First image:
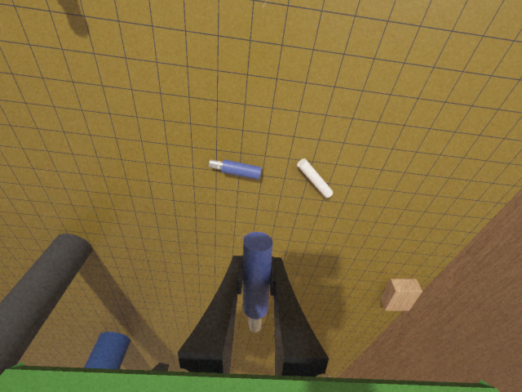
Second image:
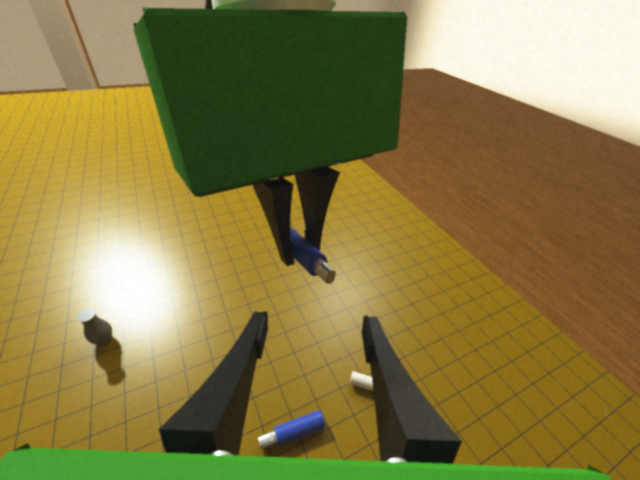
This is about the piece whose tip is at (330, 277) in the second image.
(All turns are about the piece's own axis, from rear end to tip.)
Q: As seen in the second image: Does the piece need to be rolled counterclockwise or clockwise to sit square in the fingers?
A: counterclockwise

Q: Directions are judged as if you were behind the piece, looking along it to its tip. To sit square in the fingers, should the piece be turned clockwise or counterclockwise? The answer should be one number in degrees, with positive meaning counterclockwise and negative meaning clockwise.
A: -15.6

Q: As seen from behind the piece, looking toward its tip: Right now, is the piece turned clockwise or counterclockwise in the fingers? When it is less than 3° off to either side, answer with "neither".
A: counterclockwise
